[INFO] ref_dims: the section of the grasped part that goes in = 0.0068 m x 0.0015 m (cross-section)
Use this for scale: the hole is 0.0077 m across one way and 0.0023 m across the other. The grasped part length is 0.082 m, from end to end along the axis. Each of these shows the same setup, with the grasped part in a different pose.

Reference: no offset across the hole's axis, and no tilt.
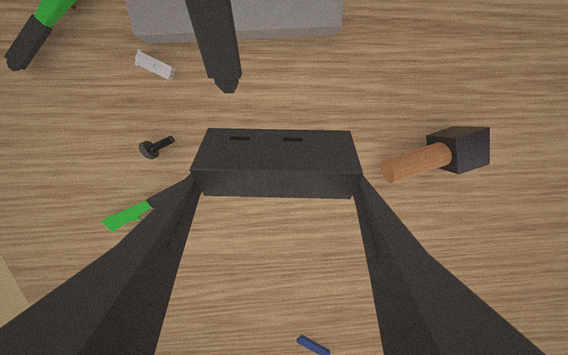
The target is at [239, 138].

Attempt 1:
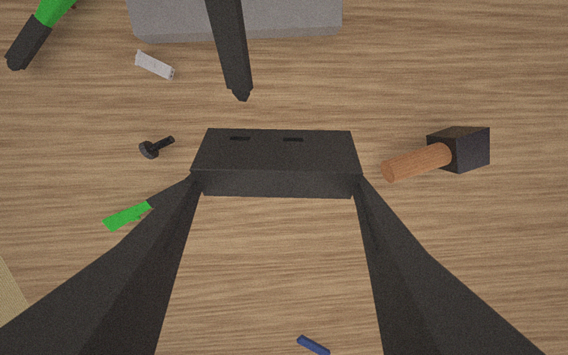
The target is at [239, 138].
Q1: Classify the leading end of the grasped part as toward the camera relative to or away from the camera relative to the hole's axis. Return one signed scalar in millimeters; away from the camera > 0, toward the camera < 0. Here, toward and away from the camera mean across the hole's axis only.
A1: 11.9
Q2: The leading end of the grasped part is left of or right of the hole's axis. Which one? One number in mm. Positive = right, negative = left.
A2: 3.9

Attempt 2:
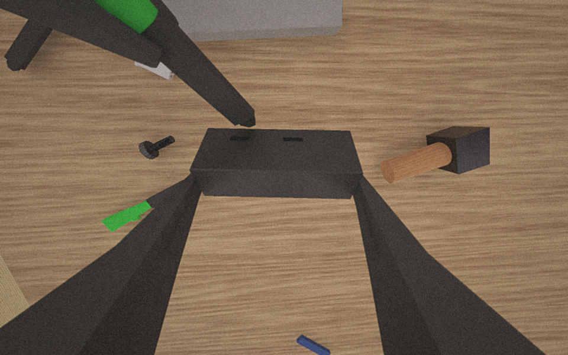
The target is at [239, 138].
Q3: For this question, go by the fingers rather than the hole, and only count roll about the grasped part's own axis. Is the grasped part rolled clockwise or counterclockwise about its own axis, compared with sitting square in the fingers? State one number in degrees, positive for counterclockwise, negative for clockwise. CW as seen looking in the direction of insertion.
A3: 24.0
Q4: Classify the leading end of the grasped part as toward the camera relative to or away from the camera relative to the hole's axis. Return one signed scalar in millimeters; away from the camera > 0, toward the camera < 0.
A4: 5.6
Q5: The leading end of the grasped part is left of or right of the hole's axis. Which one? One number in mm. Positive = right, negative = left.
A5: 5.8

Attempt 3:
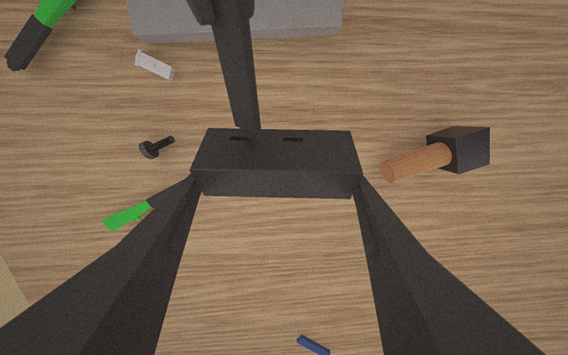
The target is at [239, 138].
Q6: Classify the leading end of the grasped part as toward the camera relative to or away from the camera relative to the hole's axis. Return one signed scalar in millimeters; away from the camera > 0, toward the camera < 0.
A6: -1.1
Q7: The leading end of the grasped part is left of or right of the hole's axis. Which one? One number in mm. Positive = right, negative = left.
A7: 3.8

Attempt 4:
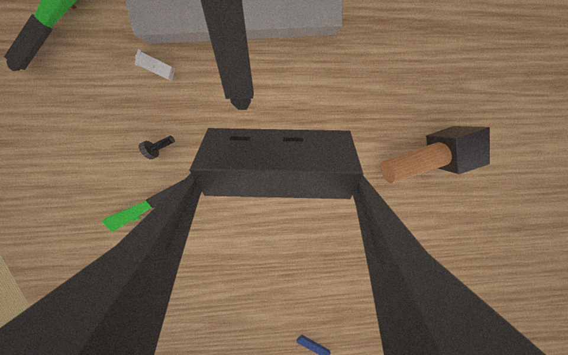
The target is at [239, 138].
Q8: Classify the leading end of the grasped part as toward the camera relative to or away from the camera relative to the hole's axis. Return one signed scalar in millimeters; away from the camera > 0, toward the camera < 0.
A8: 4.0
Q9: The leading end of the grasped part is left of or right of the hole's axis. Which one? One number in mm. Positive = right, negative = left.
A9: 3.1

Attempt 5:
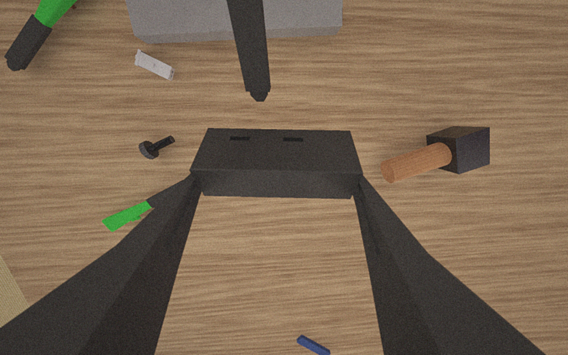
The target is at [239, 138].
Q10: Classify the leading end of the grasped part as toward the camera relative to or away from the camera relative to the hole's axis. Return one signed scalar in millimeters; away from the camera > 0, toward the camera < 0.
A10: 12.9
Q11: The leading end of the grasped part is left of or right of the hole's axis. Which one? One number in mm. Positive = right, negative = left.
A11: 10.1

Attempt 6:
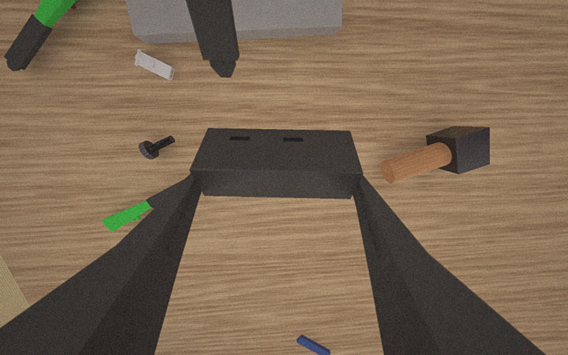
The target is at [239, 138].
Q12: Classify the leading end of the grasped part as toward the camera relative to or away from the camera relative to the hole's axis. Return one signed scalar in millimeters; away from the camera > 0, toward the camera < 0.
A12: 0.1
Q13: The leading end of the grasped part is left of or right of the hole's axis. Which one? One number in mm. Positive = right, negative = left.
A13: 0.1

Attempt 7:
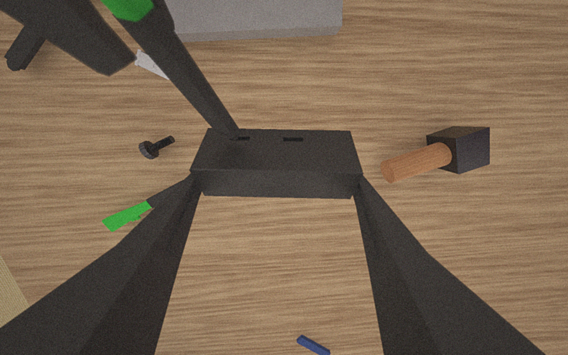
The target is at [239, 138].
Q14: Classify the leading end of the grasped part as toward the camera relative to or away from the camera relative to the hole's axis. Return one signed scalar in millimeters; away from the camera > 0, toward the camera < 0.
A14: -2.3
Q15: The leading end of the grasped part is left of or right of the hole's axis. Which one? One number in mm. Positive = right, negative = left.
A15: -2.1
